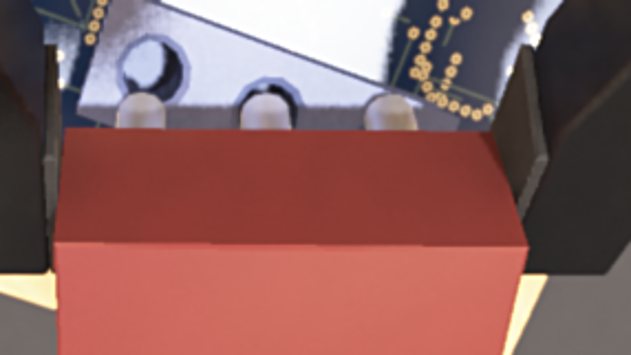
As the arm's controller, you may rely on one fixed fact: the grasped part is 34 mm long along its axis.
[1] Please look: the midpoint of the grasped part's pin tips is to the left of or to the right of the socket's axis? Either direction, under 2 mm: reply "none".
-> none

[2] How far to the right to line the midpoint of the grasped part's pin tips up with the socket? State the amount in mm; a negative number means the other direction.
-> +0.5

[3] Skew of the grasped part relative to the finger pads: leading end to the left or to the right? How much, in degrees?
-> 2° right

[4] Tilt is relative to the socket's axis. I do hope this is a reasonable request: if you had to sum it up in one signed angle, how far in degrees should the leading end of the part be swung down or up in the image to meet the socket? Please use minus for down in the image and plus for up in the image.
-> -21°

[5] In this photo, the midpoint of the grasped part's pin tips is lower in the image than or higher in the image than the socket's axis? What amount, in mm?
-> 0.1 mm higher

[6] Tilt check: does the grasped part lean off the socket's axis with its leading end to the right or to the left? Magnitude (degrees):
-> 1° right

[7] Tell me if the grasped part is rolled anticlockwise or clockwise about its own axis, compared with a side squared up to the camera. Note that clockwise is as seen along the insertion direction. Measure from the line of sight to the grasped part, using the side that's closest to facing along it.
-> clockwise

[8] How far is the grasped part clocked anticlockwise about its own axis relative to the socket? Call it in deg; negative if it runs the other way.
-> +19

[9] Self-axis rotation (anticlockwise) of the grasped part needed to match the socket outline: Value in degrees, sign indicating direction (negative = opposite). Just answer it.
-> -19

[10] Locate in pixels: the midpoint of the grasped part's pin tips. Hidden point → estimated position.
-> [264, 116]

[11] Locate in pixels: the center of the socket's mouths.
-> [268, 116]

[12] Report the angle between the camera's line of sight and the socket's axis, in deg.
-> 9

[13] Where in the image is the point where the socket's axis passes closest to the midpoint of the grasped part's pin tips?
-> [269, 117]

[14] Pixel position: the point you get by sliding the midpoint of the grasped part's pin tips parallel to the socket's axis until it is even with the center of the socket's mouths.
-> [263, 114]

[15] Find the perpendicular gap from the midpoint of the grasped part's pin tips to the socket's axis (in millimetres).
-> 0.5

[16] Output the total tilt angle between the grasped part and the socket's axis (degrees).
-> 21
